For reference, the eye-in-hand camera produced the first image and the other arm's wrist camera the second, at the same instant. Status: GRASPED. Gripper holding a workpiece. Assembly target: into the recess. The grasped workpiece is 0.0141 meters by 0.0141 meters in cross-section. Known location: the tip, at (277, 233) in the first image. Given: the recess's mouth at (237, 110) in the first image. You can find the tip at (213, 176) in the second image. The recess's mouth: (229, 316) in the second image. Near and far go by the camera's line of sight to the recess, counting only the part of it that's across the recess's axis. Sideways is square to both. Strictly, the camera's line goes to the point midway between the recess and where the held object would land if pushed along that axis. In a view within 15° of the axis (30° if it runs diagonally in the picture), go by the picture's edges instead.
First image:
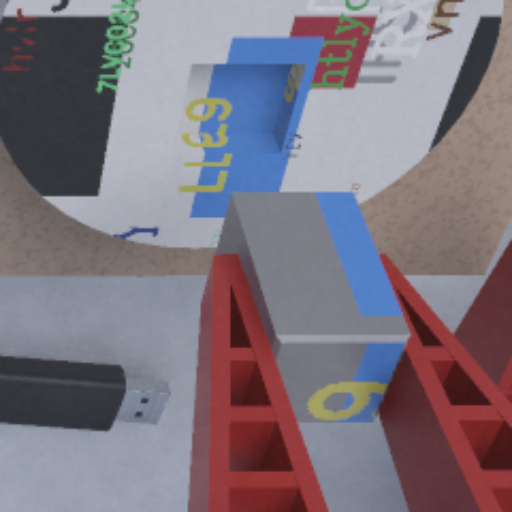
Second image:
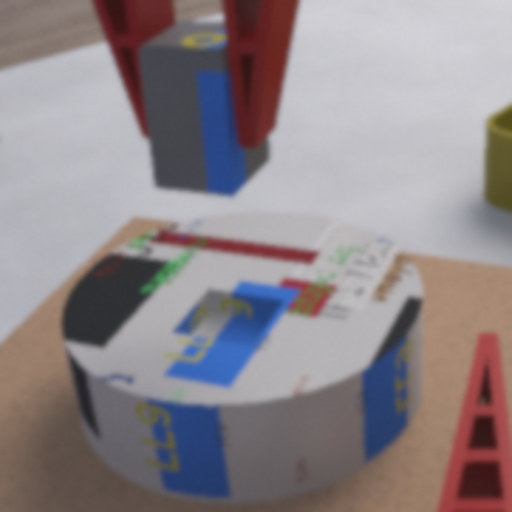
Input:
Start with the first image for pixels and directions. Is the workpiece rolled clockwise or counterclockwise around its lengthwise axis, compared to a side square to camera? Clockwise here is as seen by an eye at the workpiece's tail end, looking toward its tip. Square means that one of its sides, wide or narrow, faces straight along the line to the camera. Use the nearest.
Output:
clockwise

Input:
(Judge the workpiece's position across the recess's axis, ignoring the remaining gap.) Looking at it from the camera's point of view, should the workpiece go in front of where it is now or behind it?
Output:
behind

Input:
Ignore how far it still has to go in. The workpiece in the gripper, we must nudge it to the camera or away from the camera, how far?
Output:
Away from the camera, 1 mm.
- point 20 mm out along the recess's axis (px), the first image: (270, 209)
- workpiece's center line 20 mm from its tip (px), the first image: (318, 356)
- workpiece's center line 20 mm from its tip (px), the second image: (202, 58)
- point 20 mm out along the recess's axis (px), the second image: (217, 212)
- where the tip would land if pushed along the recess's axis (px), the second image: (228, 311)
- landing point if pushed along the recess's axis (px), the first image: (233, 103)
